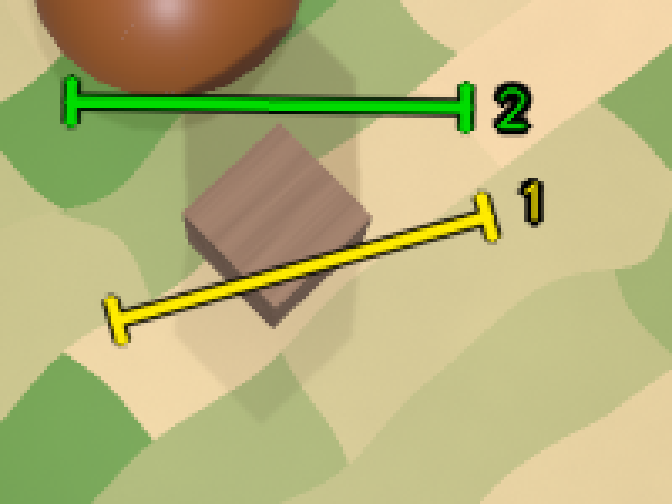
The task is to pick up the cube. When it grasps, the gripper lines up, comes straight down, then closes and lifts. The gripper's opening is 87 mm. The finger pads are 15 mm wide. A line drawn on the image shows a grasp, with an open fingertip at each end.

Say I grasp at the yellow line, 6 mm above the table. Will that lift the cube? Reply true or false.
true
